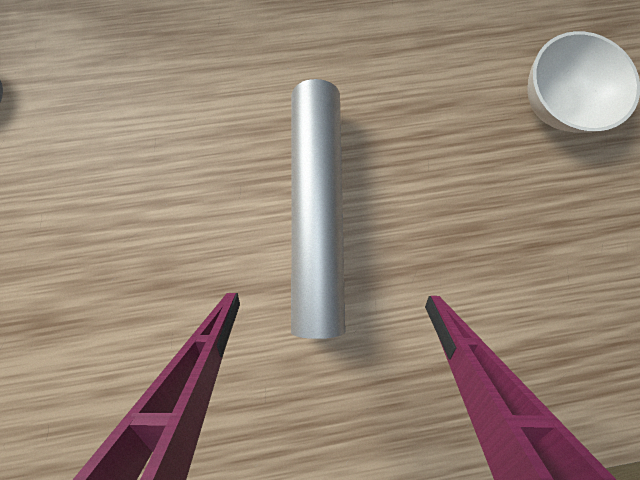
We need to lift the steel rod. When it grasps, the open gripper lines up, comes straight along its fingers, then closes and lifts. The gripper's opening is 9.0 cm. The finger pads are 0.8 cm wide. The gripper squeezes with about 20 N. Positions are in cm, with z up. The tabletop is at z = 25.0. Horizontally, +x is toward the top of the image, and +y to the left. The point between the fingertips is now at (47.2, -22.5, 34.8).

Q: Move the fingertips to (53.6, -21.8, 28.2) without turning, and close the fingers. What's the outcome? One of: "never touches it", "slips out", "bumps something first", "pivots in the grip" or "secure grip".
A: slips out

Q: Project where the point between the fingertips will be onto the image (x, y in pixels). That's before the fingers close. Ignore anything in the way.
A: (317, 205)

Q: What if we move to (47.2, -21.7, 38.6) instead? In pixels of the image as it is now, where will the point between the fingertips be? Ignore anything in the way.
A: (318, 312)

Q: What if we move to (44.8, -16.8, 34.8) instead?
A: (210, 352)

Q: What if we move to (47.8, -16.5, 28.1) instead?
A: (246, 280)

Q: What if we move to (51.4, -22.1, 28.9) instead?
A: (322, 232)
